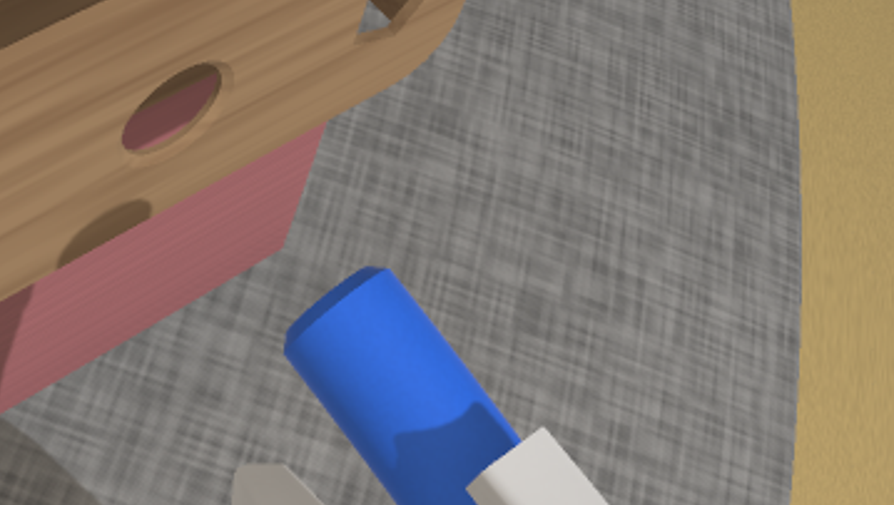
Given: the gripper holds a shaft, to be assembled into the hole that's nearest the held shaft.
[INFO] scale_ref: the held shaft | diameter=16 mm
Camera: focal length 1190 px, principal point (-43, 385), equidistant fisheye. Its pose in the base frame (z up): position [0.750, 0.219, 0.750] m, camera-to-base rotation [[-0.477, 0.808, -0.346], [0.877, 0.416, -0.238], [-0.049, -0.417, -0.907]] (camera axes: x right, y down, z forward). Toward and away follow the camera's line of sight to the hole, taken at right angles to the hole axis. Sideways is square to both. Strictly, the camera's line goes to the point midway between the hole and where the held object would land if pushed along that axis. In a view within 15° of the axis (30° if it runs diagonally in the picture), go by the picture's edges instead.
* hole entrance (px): (177, 115)
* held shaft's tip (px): (327, 300)
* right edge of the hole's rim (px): (223, 74)
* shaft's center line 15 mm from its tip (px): (407, 403)
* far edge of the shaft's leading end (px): (331, 304)
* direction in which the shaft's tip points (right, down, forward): [-0.57, -0.79, 0.23]
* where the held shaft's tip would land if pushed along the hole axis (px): (160, 104)
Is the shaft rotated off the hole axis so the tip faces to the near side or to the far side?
near side
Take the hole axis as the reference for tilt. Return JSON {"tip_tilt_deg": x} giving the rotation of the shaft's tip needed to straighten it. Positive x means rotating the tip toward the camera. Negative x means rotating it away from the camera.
{"tip_tilt_deg": -9}
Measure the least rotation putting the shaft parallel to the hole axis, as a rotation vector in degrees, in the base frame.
[7, -4, -3]
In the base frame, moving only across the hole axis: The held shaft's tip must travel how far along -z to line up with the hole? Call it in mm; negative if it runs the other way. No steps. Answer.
4.4
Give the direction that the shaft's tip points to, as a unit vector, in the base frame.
[-0.45, -0.88, 0.15]
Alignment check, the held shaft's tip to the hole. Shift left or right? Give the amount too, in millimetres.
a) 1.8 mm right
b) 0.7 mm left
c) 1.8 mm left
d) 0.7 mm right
d
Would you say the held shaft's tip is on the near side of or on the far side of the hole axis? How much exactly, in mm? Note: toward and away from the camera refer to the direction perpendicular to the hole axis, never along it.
5.5 mm to the near side
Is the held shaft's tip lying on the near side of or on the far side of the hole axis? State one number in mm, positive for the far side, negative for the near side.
-5.5
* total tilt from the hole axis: 9°
